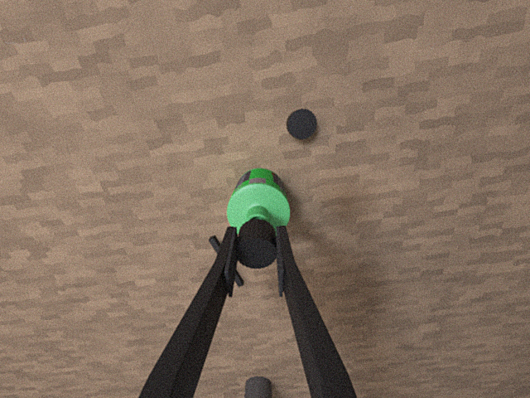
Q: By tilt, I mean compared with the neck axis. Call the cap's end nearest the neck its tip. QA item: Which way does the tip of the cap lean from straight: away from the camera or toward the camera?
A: The tip leans 8° toward the camera.

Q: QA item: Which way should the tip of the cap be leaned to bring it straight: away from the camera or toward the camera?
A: The tip should be leaned 8° away from the camera.

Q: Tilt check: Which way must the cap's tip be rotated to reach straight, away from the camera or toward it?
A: The tip must be rotated 8° away from the camera.
